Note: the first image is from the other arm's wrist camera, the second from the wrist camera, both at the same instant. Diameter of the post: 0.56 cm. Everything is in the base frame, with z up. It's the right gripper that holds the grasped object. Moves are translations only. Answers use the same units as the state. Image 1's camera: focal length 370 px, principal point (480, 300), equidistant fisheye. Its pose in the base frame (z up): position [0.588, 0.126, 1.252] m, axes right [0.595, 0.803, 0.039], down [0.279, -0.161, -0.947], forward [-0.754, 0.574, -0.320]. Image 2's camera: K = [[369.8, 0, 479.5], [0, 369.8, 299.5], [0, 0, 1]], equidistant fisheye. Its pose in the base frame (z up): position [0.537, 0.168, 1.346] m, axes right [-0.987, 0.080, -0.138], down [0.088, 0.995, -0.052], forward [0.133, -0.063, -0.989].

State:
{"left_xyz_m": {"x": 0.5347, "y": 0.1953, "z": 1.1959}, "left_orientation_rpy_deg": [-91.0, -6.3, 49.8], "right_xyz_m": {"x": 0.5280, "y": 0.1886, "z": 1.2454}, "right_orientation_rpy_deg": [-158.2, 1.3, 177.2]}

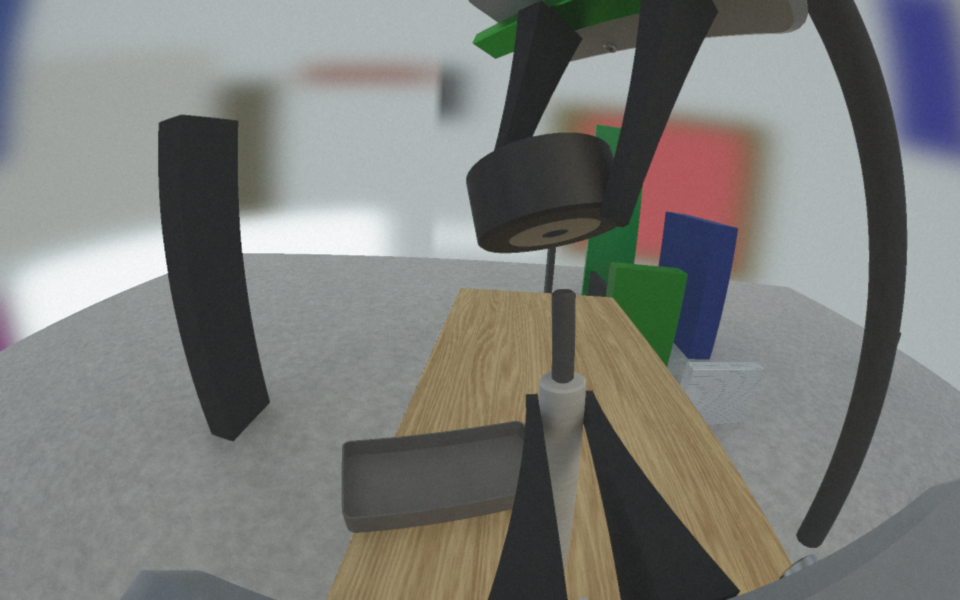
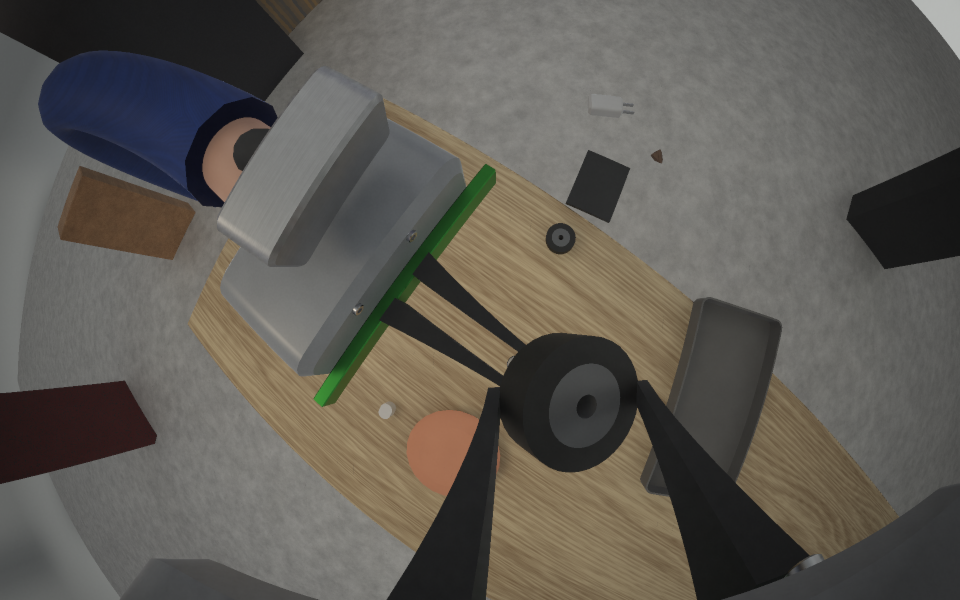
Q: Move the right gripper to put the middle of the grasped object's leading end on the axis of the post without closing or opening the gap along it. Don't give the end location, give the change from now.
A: {"x": 0.0034, "y": -0.0014, "z": 0.0003}
